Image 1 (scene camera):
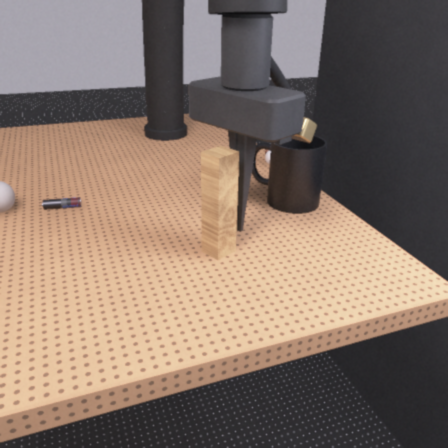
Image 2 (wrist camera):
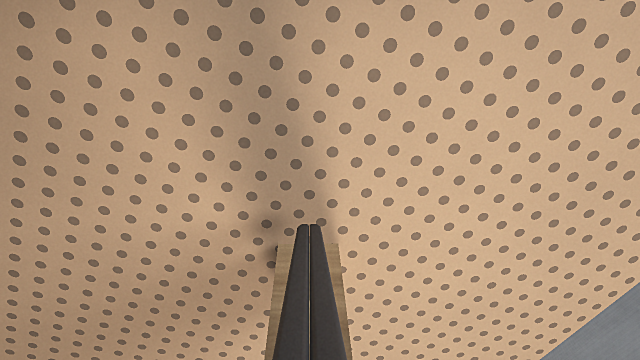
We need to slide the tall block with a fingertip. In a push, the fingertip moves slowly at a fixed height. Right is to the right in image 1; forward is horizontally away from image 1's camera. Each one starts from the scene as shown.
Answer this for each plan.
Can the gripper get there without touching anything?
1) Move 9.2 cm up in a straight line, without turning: Yes.
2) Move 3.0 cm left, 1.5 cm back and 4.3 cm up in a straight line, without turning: No.
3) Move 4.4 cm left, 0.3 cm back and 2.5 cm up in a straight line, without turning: No.
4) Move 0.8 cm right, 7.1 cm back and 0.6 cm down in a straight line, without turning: No.
